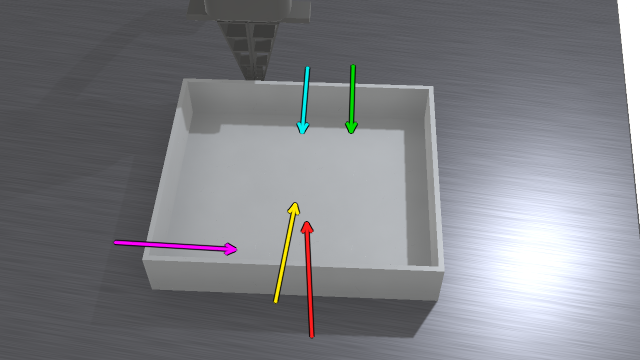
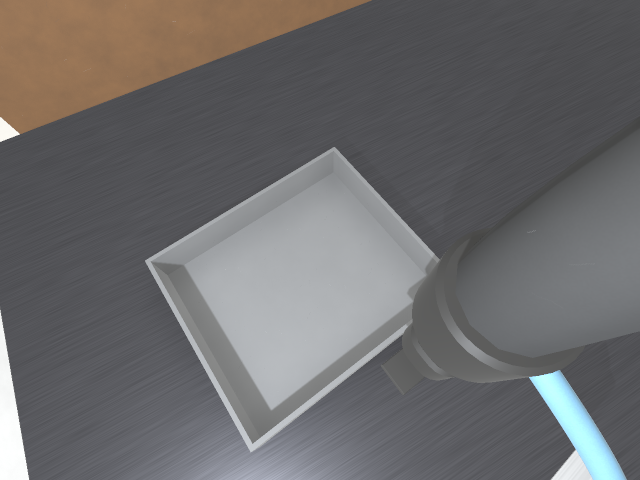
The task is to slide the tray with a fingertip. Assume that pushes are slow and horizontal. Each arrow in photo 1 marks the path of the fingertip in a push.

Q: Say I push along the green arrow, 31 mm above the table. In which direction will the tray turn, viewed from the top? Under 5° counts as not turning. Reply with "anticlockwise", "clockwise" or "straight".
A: clockwise
